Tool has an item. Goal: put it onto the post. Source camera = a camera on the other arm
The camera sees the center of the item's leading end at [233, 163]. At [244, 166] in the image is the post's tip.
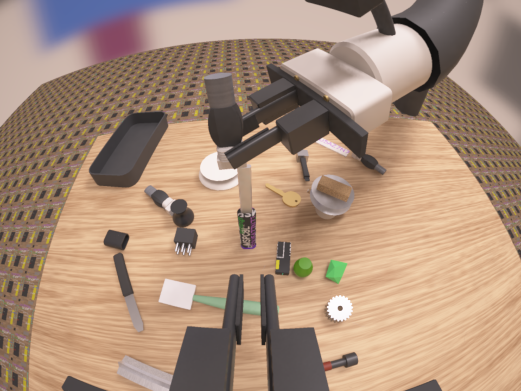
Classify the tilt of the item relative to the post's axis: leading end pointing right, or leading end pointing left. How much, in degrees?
right, 4°
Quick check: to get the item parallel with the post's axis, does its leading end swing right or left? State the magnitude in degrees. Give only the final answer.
left, 4°
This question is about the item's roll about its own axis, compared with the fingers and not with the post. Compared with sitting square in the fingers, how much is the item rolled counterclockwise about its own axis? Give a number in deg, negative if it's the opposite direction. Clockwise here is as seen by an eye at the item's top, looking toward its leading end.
-24
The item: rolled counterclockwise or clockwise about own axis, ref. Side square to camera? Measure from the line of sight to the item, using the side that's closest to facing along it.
clockwise
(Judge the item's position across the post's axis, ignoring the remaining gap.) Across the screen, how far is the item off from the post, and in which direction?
8 mm to the left
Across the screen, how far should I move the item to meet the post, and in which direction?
8 mm to the right
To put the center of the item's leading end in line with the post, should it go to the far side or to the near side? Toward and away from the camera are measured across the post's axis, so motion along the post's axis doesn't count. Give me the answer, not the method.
far side
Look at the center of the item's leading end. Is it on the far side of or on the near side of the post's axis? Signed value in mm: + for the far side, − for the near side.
-12
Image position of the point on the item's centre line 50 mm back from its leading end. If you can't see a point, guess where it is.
[221, 101]
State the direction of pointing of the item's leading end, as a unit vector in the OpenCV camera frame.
[0.06, 0.64, 0.76]
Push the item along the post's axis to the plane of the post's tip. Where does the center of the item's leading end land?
[234, 177]
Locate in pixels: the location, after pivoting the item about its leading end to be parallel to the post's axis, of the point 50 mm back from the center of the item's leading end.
[227, 101]
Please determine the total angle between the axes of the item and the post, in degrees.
5°
